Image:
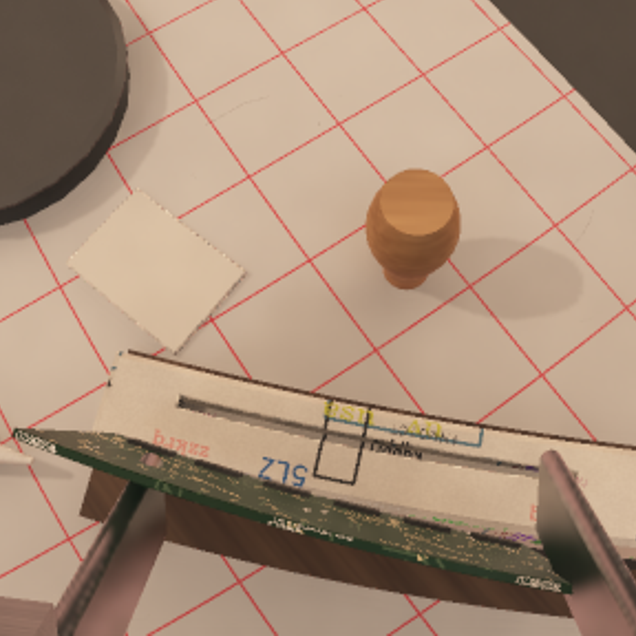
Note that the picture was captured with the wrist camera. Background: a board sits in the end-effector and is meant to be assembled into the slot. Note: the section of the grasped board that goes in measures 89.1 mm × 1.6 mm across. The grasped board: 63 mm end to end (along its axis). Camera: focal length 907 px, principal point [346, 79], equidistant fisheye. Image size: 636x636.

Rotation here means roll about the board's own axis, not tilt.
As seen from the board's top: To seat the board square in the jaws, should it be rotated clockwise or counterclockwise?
counterclockwise

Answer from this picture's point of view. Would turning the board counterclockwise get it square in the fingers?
yes

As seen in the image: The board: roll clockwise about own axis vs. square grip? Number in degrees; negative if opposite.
15.6

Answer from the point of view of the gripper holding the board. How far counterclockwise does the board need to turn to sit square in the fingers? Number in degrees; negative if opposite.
15.6
